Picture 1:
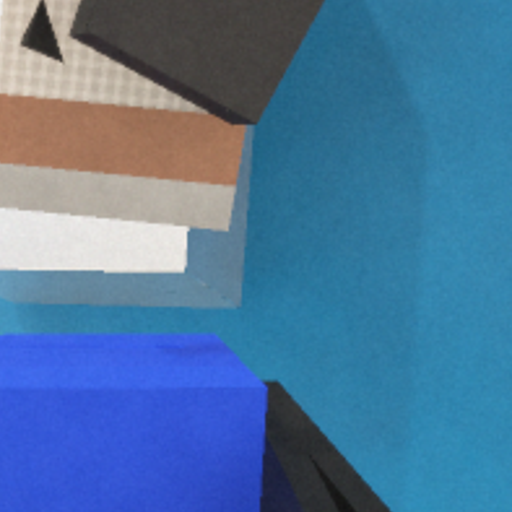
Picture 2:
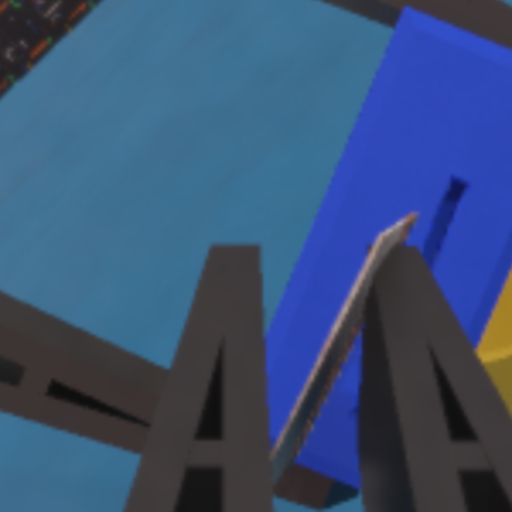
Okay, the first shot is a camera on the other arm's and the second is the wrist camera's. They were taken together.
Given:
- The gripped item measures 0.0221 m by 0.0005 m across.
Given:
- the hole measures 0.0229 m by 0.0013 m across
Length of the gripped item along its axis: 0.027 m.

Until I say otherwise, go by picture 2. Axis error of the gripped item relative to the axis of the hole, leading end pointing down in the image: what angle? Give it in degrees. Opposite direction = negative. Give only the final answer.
-2
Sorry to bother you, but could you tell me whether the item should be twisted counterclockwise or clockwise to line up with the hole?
Counterclockwise
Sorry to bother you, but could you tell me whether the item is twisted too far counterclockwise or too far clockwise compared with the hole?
Clockwise
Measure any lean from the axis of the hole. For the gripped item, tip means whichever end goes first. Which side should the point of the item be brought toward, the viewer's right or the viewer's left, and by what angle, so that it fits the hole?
The viewer's left, 8°
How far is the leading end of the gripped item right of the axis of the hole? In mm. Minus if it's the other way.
-4.8
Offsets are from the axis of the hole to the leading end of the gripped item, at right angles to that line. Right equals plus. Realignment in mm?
4.8 mm
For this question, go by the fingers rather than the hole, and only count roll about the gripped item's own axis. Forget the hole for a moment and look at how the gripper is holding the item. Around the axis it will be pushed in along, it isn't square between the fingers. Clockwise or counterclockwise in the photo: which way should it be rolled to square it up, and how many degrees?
counterclockwise, 25 degrees
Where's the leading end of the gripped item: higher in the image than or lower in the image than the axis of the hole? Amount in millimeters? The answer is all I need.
1.8 mm lower
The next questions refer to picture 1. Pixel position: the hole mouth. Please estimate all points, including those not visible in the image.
(59, 346)
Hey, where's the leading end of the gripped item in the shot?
(104, 217)
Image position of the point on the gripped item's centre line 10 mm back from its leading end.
(119, 104)
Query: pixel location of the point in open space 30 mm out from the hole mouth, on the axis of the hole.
(65, 15)
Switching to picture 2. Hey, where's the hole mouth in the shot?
(408, 302)
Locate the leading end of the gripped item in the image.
(356, 333)
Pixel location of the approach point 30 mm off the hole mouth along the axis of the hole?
(428, 329)
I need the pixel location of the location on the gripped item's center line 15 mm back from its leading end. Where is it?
(332, 358)
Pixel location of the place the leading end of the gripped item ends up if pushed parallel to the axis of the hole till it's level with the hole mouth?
(354, 321)
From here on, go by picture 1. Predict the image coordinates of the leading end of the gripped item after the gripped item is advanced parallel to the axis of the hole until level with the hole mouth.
(100, 354)
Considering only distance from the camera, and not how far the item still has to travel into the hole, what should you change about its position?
Move it farther from the camera
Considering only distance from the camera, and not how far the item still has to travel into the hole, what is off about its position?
It is too close to the camera
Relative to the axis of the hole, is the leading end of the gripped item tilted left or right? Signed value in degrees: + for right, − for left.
-6
